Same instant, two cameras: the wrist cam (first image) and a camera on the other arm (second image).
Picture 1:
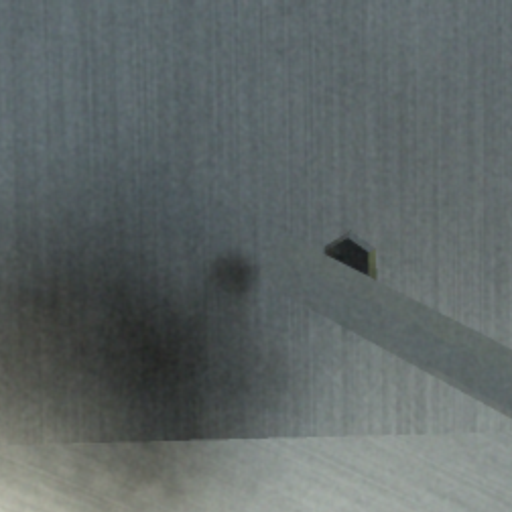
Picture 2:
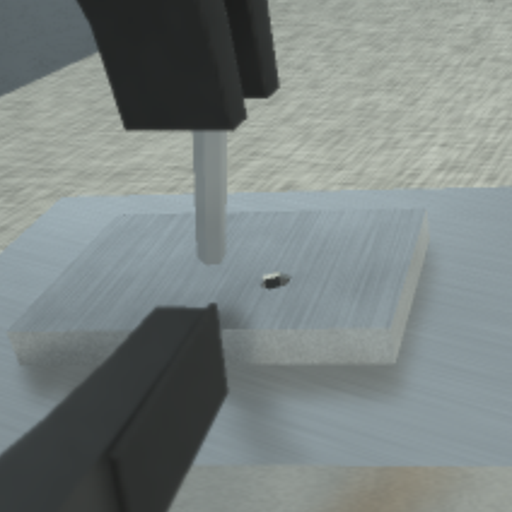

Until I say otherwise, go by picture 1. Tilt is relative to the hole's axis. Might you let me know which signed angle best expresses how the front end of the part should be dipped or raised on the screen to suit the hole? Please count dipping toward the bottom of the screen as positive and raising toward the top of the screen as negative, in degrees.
+27°
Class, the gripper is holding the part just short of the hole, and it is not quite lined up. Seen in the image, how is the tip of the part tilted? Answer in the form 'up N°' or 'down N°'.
up 27°
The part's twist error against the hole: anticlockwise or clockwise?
The twist error is clockwise.
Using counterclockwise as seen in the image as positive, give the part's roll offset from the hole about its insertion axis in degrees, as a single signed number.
-5
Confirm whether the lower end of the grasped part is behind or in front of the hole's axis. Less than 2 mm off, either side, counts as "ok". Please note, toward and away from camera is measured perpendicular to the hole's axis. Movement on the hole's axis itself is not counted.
in front
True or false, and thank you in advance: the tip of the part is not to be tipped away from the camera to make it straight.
False
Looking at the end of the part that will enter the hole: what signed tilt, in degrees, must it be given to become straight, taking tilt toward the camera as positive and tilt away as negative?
-15°
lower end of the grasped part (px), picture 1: (278, 261)
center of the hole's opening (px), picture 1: (350, 264)
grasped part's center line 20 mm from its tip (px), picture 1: (392, 321)
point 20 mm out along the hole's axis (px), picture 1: (428, 250)
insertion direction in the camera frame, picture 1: [-0.48, -0.06, 0.88]
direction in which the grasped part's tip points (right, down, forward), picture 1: [-0.69, -0.44, 0.57]
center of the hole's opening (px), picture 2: (274, 280)
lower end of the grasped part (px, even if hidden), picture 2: (211, 255)
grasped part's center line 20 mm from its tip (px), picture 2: (210, 202)
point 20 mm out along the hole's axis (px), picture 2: (258, 204)
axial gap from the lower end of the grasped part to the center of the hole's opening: 7.4 mm
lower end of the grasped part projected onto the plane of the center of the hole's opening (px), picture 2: (218, 282)
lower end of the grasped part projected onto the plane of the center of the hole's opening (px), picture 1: (254, 266)
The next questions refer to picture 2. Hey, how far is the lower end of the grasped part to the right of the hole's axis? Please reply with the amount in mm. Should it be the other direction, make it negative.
-13.1
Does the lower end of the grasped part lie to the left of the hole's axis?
yes
